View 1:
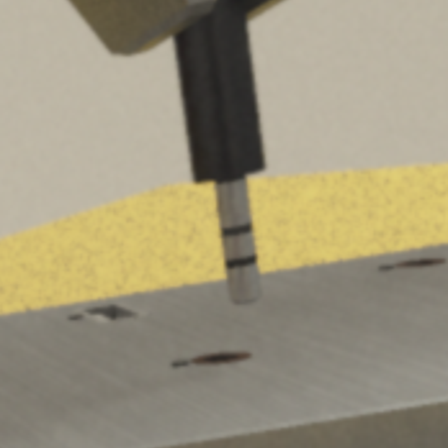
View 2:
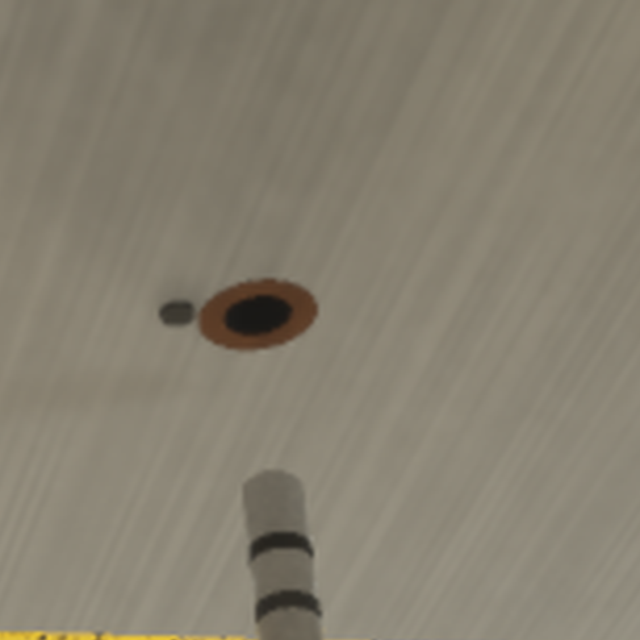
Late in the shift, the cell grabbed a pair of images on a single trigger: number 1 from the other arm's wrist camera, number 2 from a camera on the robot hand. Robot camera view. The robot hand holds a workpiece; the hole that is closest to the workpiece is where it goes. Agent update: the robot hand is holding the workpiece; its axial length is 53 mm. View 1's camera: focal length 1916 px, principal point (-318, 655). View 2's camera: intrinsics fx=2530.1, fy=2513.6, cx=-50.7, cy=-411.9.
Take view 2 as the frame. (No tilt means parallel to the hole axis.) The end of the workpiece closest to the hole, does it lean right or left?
It leans right.
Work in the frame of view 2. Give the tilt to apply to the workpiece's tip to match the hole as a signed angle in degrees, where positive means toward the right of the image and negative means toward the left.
-3°
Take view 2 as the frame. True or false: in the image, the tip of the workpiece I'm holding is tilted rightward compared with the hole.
True
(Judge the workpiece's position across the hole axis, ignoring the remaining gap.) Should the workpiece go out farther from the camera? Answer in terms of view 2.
No
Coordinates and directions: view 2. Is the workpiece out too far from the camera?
Yes
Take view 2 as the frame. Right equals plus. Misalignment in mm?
-1.0 mm
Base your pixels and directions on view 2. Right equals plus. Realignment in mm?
1.0 mm
